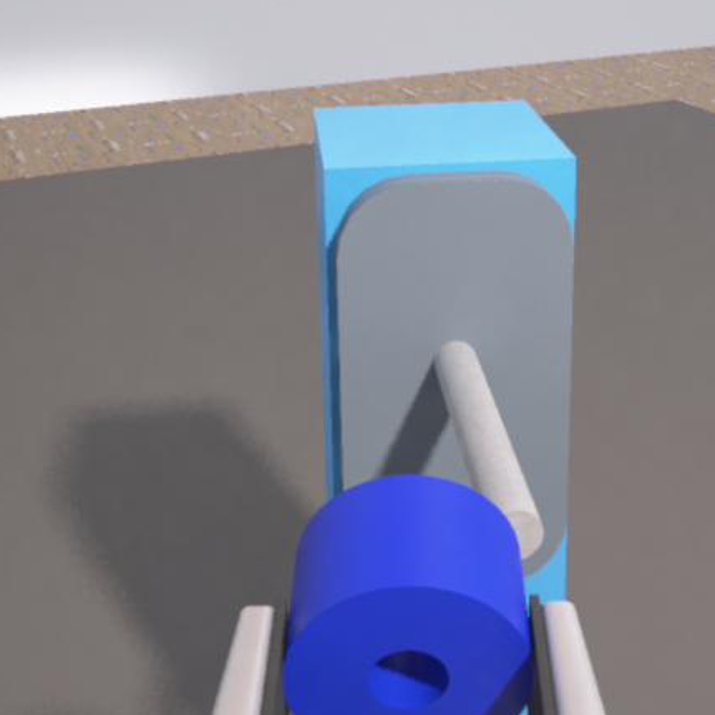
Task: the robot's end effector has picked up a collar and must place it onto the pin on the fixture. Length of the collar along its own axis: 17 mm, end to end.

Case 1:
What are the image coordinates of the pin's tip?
(516, 535)

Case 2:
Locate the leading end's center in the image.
(408, 561)

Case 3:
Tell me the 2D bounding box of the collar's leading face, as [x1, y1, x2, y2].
[296, 473, 519, 642]

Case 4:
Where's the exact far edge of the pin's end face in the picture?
(522, 558)

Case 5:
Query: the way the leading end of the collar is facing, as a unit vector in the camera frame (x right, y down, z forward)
[-0.04, -0.42, 0.91]

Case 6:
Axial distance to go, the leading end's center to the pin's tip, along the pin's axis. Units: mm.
8.3 mm

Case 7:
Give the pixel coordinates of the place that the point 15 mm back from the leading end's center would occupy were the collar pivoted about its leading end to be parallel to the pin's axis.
(424, 645)

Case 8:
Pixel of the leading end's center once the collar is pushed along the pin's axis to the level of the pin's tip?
(400, 521)

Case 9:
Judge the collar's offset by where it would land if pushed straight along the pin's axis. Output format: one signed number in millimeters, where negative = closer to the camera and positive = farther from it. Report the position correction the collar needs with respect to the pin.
6.8

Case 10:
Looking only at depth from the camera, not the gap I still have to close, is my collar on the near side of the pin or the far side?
It's on the near side.

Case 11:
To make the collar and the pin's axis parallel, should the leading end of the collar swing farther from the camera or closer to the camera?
Farther

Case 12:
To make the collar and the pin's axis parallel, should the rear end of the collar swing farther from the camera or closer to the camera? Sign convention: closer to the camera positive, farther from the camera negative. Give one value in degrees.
8

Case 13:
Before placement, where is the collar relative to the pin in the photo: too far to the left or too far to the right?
It's too far to the left.

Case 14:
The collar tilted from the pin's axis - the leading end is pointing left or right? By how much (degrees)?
Right, 9 degrees

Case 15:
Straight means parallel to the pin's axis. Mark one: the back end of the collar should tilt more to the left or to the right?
right

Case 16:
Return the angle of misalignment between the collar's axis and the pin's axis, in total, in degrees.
12 degrees
